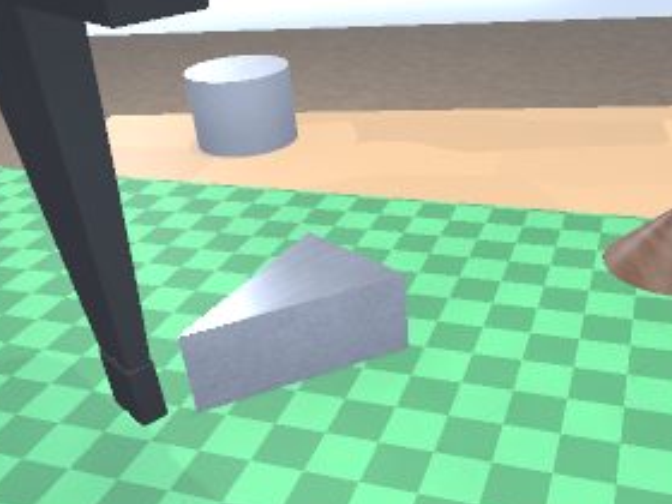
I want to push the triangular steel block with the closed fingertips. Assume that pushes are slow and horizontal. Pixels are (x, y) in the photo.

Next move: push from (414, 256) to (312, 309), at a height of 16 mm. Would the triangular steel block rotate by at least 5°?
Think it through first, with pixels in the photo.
In the photo, it goes mostly left.
The center of mass is at (306, 314).
The push's line passes through the center of mass.
Pushing left, through the center of mass, slides it with almost no turn.
Answer: No
